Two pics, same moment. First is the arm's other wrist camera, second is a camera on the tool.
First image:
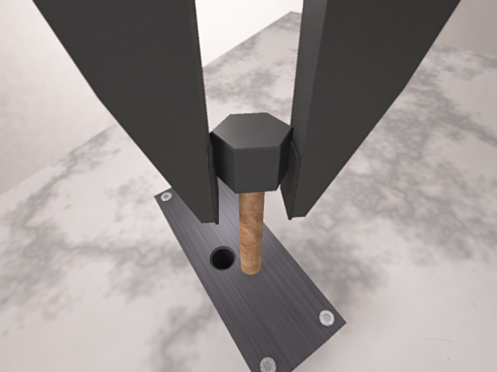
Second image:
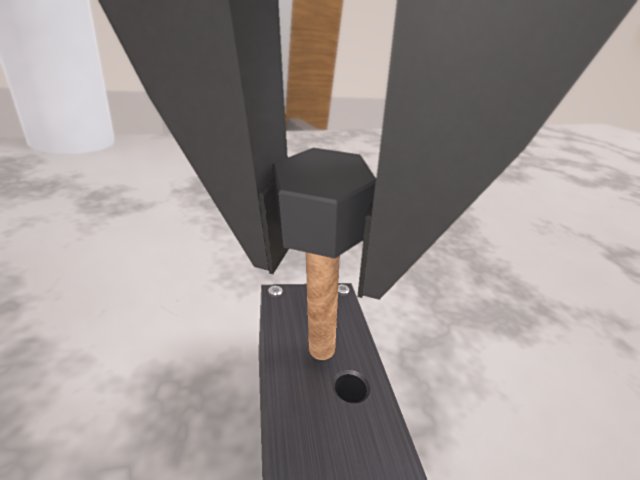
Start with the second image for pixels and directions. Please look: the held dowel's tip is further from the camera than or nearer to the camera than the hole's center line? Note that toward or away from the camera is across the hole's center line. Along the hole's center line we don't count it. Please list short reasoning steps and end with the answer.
The second image: leading end at (322, 349), hole at (351, 385)
The first image: leading end at (250, 266), hole at (222, 257)
Let g be the gap along the axis, d the offset away from the second image's camera, and s the offset to the right in the second image
s ≈ -11.5 mm
In the second image it looks 7.9 mm out along the axis: 0.61 g + 0.79 d + 0.06 s = 7.9
In the first image it looks -7.1 mm out along the axis: 0.42 g - 0.9 d + 0.1 s = -7.1
Solving: g = 3.4 mm, d = 8.2 mm
=> further
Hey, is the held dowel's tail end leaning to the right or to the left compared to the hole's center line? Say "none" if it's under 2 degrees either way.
left
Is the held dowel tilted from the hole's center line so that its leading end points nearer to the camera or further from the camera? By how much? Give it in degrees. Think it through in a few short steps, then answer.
If it were straight, the held dowel would be seen about 42° from end-on
It's seen about 32° from end-on
Its tail end leans 42 - 32 = 10° nearer to the camera, so its leading end points further from the camera
=> further, 10 degrees
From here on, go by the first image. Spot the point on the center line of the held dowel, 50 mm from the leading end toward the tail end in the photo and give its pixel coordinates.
(251, 175)
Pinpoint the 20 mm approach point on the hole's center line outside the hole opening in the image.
(216, 237)
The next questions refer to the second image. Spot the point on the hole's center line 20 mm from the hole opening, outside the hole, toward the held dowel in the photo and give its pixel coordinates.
(362, 340)
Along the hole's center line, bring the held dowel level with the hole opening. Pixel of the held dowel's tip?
(320, 356)
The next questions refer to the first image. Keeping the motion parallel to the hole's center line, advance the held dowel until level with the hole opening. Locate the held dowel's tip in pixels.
(251, 269)
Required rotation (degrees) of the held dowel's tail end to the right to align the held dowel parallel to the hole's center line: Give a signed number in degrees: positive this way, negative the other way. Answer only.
-5
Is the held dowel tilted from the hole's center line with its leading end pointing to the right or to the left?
left
